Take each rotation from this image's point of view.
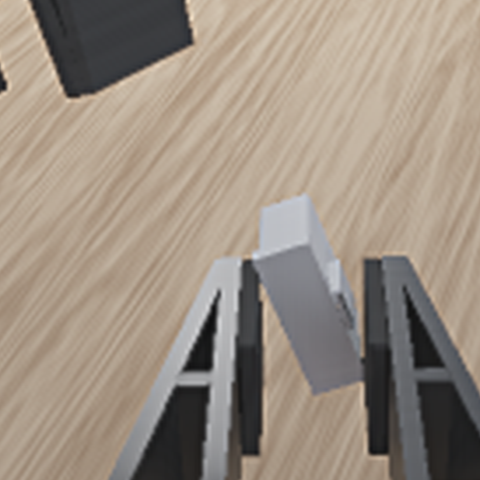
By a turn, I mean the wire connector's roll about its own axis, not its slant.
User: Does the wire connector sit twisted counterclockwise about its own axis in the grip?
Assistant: yes
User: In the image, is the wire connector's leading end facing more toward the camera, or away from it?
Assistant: away
